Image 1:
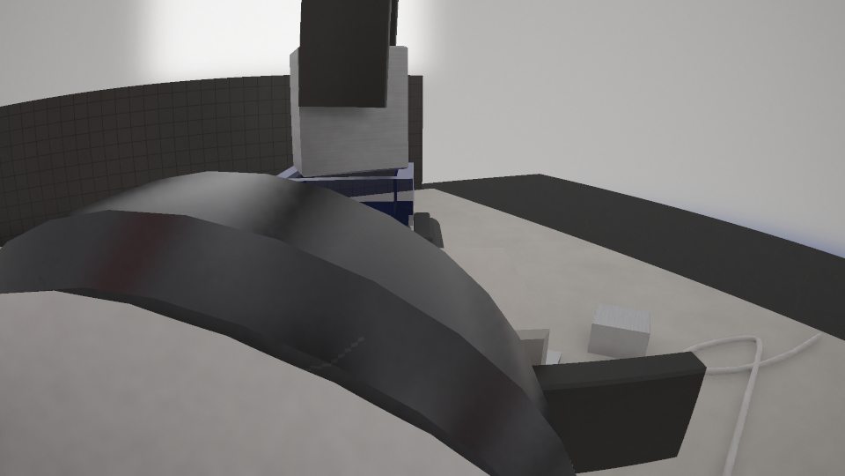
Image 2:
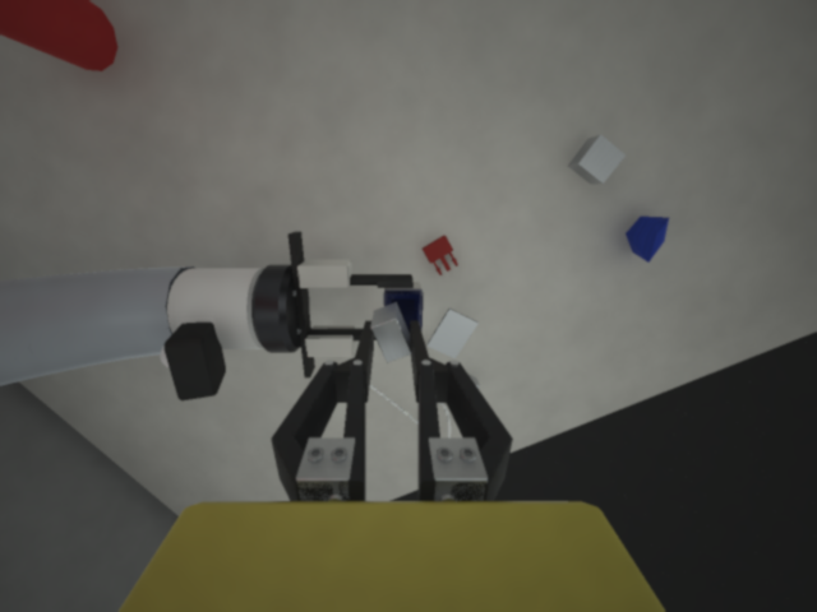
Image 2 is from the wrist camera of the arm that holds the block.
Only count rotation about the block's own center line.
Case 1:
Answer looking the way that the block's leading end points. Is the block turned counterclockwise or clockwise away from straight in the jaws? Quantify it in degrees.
Counterclockwise, 22 degrees
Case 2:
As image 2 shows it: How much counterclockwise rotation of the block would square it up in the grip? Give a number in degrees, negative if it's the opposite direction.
-22
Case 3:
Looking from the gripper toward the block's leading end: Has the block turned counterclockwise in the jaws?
Yes
